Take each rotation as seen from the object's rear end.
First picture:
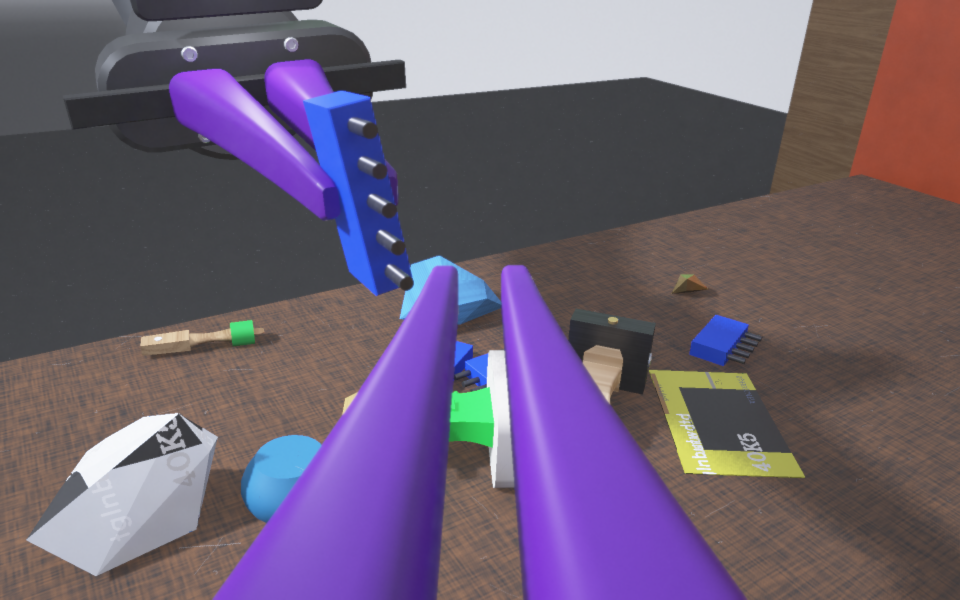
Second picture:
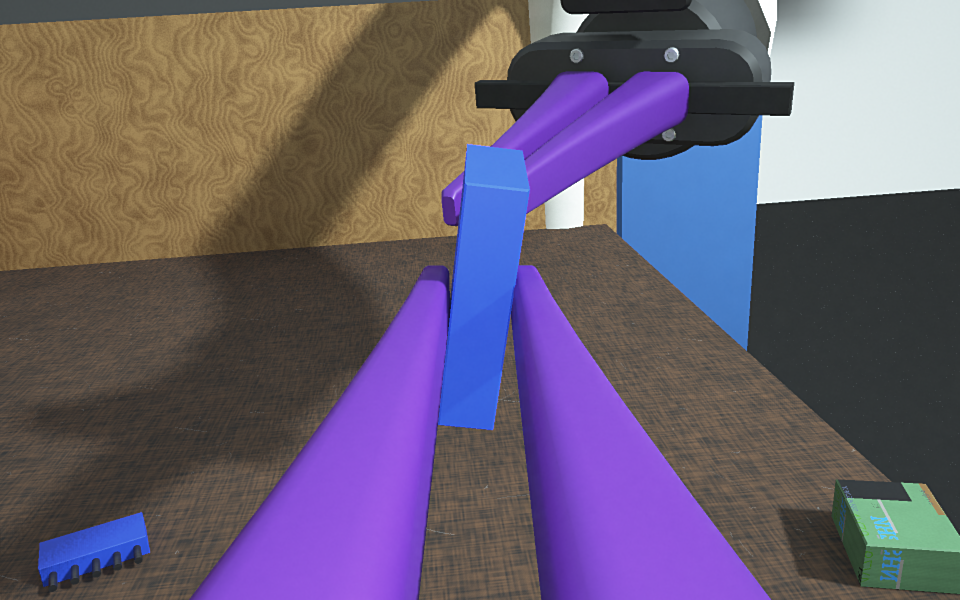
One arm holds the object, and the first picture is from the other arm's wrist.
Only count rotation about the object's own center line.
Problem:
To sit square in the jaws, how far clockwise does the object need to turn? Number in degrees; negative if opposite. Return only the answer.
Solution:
-6.7
